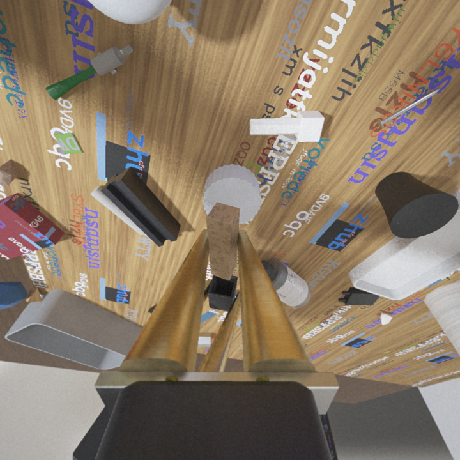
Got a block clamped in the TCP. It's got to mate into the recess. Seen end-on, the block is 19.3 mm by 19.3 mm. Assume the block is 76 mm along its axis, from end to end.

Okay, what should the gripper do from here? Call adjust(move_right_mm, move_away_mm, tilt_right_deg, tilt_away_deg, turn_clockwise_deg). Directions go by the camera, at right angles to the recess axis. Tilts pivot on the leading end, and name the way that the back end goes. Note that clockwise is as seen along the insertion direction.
adjust(-0.3, -2.1, 1, -2, -10)
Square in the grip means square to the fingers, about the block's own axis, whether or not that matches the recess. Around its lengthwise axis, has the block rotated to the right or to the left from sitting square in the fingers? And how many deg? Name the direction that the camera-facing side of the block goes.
22 degrees left
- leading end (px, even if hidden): (223, 270)
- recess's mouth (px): (223, 284)
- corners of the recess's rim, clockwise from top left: (216, 274), (234, 278), (230, 295), (211, 291)
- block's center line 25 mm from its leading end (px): (223, 254)
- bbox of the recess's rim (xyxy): [211, 274, 234, 295]
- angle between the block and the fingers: 74 degrees
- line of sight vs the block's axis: 34 degrees
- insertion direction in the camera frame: [-0.03, 0.67, 0.74]
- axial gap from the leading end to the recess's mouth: 25 mm
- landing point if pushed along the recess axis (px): (223, 282)
